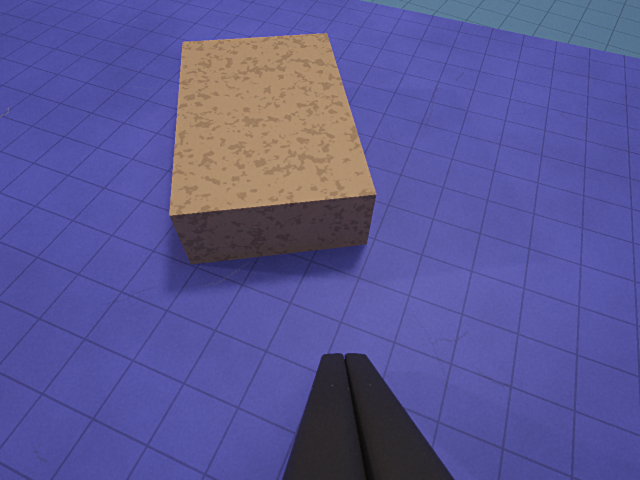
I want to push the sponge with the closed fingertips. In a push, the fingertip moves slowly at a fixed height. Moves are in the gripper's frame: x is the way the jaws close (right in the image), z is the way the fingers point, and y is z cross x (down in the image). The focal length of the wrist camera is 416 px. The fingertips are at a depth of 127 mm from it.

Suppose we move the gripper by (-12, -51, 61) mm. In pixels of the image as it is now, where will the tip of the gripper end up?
(306, 171)

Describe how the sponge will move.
It slides, and turns counterclockwise by about 10° (seen from above).
